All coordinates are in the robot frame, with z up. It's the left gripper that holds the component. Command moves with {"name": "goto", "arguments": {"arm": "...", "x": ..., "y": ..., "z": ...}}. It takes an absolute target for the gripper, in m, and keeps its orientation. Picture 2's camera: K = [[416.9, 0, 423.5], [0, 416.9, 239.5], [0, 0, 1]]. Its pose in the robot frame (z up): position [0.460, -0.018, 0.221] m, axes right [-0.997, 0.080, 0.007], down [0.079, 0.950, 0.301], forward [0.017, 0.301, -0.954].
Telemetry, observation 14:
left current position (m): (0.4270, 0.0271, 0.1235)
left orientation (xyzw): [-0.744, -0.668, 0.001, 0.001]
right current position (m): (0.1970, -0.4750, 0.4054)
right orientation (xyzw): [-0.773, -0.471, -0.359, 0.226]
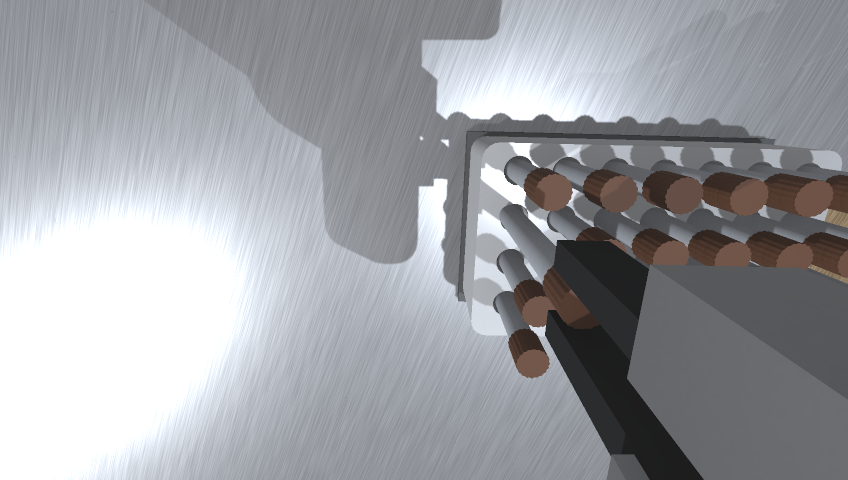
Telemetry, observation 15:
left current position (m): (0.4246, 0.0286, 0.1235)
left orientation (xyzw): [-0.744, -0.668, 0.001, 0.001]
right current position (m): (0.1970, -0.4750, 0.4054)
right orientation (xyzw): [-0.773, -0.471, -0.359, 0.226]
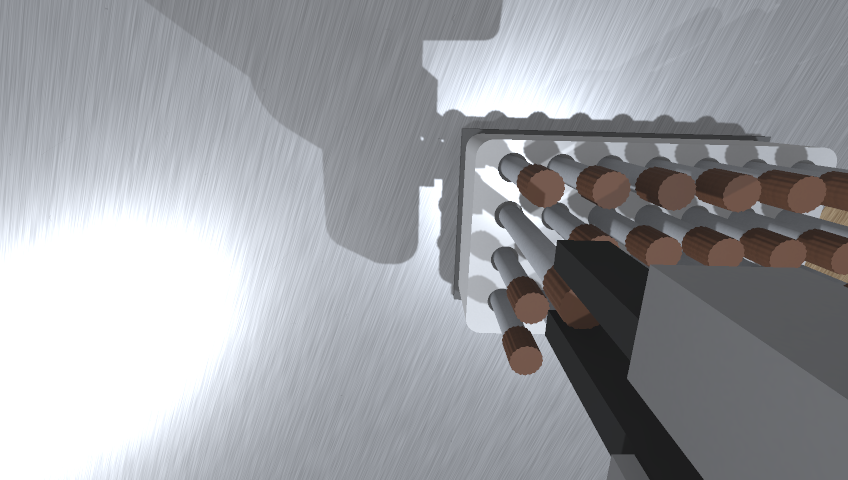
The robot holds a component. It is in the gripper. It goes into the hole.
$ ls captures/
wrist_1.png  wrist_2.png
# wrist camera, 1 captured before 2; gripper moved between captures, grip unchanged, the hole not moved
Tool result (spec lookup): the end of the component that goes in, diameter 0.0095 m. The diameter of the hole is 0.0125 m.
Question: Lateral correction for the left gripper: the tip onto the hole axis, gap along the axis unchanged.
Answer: {"name": "goto", "arguments": {"arm": "left", "x": 0.4246, "y": 0.0291, "z": 0.1235}}
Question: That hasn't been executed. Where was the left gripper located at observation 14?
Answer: (0.4270, 0.0271, 0.1235)
